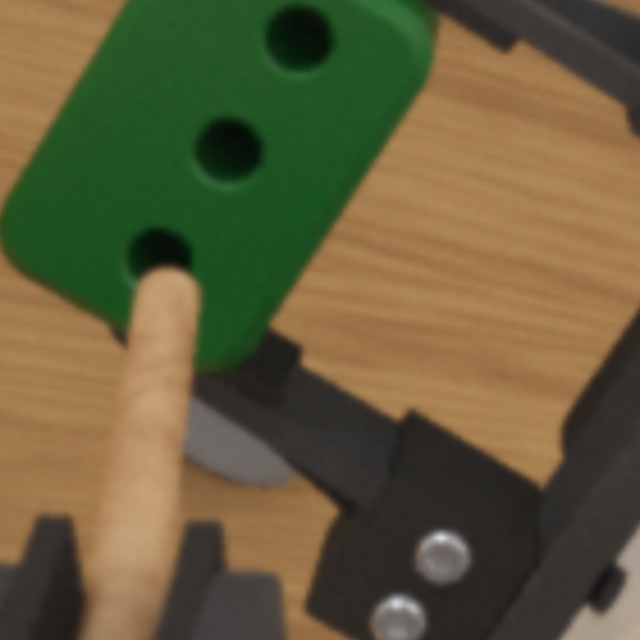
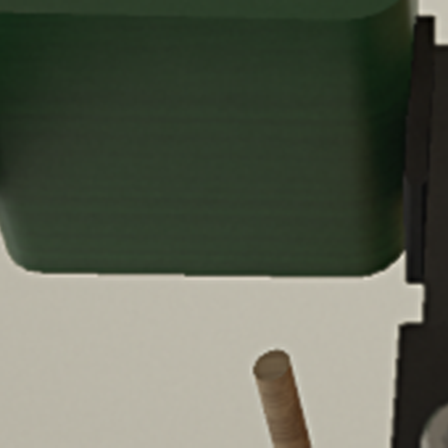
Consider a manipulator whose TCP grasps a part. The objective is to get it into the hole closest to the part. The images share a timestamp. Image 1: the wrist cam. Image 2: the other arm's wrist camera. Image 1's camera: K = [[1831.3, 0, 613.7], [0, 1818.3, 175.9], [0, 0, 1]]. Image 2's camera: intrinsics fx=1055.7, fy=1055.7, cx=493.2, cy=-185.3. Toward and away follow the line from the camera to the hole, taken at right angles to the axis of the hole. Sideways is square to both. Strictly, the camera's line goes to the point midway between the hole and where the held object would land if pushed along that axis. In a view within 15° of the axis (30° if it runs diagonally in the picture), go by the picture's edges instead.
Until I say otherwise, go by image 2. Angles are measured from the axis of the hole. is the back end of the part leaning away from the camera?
no

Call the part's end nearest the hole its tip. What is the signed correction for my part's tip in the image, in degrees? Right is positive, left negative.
5°

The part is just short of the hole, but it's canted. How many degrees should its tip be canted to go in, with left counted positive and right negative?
-5°

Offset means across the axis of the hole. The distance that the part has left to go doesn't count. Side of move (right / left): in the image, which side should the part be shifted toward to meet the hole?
Left

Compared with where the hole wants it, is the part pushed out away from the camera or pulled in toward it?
Pulled in

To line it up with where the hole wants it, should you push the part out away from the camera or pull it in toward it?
Push out
